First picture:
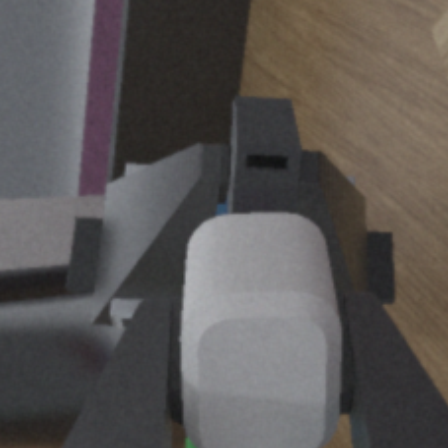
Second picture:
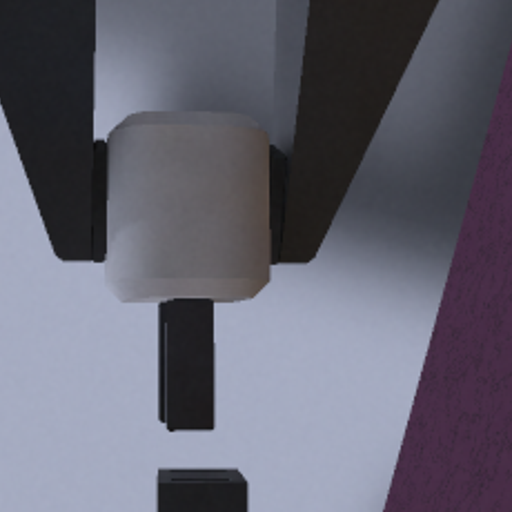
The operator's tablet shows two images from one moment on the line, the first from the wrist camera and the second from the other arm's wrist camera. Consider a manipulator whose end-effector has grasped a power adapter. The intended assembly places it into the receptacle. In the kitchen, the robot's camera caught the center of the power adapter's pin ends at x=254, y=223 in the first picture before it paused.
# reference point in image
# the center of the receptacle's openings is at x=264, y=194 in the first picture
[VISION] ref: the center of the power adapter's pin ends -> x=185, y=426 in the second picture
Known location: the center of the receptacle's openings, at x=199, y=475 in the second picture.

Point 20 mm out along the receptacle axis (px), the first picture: x=271, y=252
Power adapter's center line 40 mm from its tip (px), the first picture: x=262, y=384
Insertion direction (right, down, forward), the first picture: [-0.06, -0.27, 0.96]
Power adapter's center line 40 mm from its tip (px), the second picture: x=183, y=138
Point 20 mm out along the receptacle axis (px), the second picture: x=199, y=330
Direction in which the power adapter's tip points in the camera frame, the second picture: [0.01, 1.00, -0.07]
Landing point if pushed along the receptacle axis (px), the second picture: x=185, y=476
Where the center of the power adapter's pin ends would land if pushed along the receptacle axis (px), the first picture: x=252, y=205
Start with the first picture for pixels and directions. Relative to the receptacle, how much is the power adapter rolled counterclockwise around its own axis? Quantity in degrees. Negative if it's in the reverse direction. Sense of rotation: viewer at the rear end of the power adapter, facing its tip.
5.0
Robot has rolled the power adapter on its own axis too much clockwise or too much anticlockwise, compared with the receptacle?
anticlockwise
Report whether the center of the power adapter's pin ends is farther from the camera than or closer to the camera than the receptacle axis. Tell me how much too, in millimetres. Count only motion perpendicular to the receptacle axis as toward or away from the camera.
Farther, 2.0 mm
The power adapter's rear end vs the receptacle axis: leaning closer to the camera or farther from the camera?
Farther
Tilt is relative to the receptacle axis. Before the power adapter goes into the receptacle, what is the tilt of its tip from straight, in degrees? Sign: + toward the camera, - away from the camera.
+2.2°
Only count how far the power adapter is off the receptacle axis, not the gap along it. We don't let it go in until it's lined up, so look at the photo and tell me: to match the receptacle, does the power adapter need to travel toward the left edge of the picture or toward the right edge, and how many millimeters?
Toward the right edge, 2.4 mm
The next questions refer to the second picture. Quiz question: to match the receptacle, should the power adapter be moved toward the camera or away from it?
Away from it
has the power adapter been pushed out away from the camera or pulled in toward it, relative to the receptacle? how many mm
pulled in toward the camera, 2.4 mm
